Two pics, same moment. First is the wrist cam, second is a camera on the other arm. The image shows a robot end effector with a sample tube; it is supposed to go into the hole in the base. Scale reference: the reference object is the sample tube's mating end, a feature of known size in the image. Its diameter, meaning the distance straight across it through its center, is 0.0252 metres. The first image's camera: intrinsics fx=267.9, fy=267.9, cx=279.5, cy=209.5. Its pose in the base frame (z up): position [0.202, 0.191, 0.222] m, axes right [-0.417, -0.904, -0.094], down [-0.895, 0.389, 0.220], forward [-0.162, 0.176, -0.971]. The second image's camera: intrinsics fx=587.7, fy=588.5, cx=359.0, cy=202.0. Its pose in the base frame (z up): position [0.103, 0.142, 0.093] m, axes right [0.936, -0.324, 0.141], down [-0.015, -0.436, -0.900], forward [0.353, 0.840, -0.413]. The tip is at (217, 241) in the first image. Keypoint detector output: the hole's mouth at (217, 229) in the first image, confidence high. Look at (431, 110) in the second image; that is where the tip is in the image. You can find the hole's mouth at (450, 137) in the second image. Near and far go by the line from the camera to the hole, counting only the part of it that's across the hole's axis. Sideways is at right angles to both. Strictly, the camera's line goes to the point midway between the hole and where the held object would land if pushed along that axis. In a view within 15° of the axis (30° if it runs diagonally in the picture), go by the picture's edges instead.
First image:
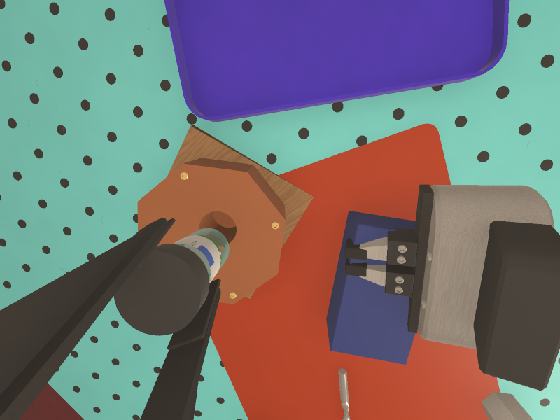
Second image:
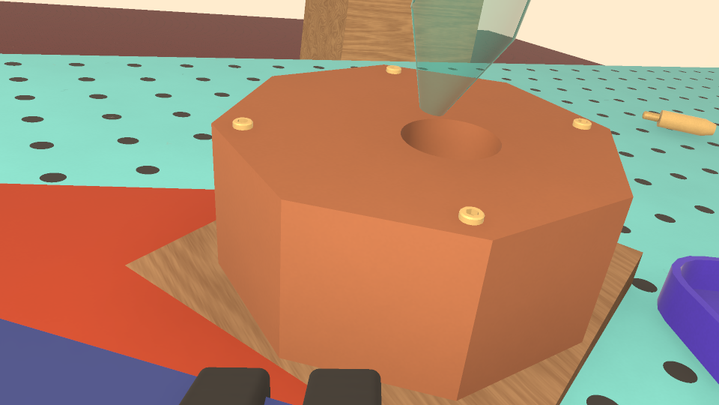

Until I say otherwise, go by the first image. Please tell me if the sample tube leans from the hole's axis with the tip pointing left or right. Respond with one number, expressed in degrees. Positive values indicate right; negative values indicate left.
6
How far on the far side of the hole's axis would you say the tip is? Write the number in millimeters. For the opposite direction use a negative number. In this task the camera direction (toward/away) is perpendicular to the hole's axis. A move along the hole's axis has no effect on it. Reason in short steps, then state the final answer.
The first image: tip at (217, 241), hole at (217, 229)
The second image: tip at (431, 110), hole at (450, 137)
Let g be the gap along the axis, d the offset away from the first image's camera, and s the offset to the right in the first image
s ≈ 3.7 mm
In the first image it looks 7.0 mm out along the axis: 0.4 g + 0.92 d - 0.02 s = 7.0
In the second image it looks 6.0 mm out along the axis: 0.92 g + 0.18 d - 0.34 s = 6.0
Solving: g = 7.0 mm, d = 4.7 mm
So: 4.7
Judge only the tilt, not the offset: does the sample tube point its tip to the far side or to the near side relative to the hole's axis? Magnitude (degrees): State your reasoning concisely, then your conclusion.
Tip at (217, 241)
50 mm back along its center line: (193, 262)
If it were straight, that would be at (194, 279)
The difference has a component of 14.0 px to the near side
At about 1.81 px/mm, that's 14.0 / 1.81 = 7.7 mm
Its rear end leans asin(7.7 / 50) = 9° that way, so its tip points to the far side
So: far side, 9 degrees
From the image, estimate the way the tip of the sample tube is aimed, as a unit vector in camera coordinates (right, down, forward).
[0.00, -0.09, 1.00]
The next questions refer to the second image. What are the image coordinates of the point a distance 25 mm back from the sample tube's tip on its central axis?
(466, 11)
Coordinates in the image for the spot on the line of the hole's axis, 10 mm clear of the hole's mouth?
(457, 100)
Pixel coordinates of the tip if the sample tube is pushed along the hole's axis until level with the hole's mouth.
(427, 136)
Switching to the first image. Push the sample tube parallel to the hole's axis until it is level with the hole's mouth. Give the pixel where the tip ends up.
(219, 237)
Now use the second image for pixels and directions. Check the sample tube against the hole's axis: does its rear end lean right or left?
right
